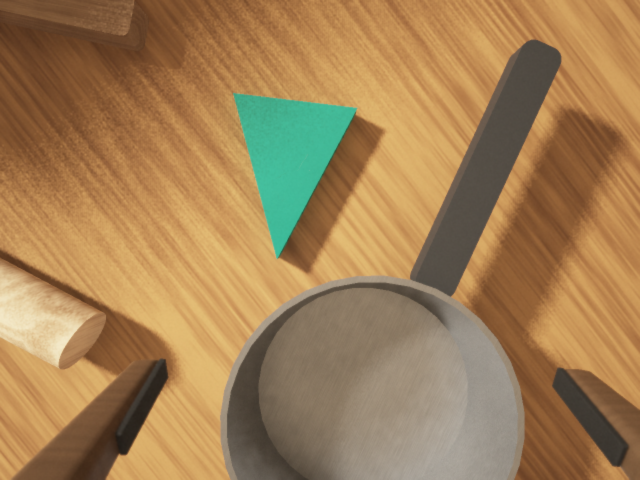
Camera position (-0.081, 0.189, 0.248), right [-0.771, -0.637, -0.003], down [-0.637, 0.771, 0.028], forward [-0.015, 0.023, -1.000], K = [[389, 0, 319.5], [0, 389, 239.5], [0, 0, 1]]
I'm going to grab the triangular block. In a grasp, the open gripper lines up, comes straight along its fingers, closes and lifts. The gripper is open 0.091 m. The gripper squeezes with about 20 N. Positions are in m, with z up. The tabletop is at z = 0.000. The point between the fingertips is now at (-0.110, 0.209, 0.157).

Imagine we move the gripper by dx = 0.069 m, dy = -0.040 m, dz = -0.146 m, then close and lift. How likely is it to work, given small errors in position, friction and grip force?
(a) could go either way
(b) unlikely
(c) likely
a

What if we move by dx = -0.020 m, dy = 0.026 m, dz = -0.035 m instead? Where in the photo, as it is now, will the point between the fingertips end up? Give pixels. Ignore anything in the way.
(346, 430)

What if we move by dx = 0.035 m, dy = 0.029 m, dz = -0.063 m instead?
(230, 312)

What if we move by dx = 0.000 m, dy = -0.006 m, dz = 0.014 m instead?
(388, 373)

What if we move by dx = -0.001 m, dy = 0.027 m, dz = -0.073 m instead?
(303, 358)

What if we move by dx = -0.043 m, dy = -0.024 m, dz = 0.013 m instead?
(604, 437)

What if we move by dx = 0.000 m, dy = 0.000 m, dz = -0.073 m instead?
(343, 308)

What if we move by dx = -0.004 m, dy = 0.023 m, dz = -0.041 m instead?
(314, 388)

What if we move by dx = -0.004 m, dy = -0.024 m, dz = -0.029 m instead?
(411, 285)
